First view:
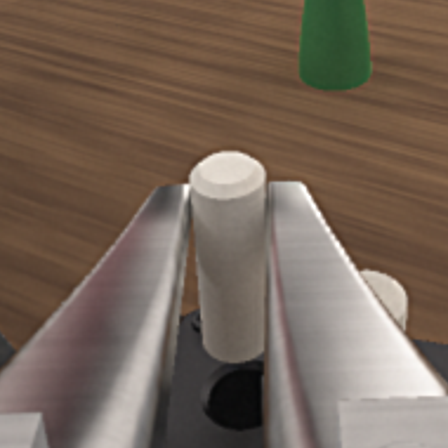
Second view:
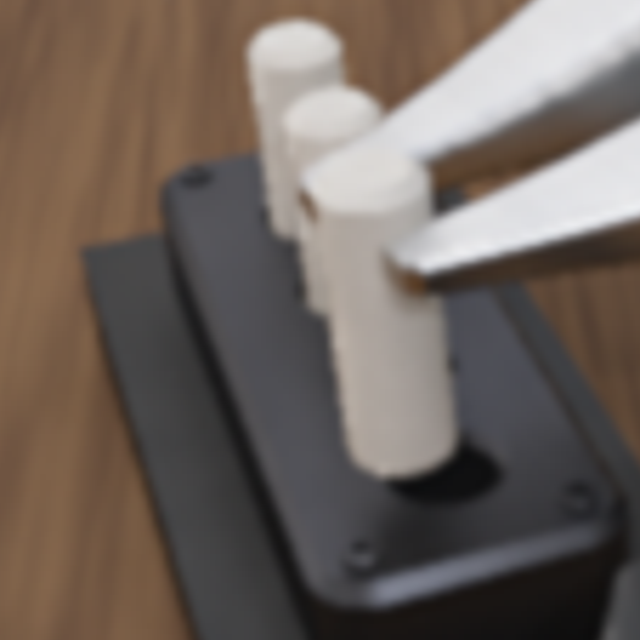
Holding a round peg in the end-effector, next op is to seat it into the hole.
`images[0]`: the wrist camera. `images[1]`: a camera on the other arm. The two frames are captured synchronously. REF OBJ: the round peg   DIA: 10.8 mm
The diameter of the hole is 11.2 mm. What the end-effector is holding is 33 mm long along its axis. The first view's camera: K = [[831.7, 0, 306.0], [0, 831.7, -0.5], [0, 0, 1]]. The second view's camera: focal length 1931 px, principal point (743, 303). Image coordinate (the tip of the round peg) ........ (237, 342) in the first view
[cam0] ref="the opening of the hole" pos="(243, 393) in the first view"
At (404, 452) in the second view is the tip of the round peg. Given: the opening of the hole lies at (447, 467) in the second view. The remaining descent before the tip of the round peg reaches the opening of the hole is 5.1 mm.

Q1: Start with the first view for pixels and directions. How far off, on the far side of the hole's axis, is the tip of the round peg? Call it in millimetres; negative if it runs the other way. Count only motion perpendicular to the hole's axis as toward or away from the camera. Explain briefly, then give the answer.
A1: The first view: leading end at (237, 342), hole at (243, 393)
The second view: leading end at (404, 452), hole at (447, 467)
Let g be the gap along the axis, d the offset away from the first view's camera, and s the offset to the right in the first view
s ≈ -0.4 mm
In the first view it looks 7.4 mm out along the axis: 0.65 g + 0.76 d = 7.4
In the second view it looks 2.0 mm out along the axis: 0.79 g - 0.35 d + 0.5 s = 2.0
Solving: g = 5.1 mm, d = 5.3 mm
Final answer: 5.3
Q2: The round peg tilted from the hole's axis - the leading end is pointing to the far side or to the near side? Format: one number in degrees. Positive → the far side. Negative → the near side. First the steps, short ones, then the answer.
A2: Leading end at (237, 342)
30 mm back along its center line: (228, 185)
If it were straight, that would be at (225, 187)
The difference has a component of 1.8 px to the far side
At about 4.26 px/mm, that's 1.8 / 4.26 = 0.4 mm
Its tail end leans asin(0.4 / 30) = 1° that way, so its leading end points to the near side
Final answer: -1
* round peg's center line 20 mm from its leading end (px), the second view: (383, 287)
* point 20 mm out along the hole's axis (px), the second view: (433, 308)
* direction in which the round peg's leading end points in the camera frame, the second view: [0.01, 0.84, 0.55]
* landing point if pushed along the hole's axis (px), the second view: (408, 490)
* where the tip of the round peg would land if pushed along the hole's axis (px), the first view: (239, 365)
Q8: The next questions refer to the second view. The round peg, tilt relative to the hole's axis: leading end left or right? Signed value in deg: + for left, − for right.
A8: -1
